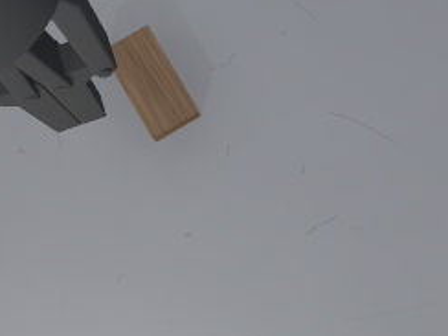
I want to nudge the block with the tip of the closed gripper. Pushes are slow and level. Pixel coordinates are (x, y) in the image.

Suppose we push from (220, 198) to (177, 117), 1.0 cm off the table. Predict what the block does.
It slides along with almost no turn.
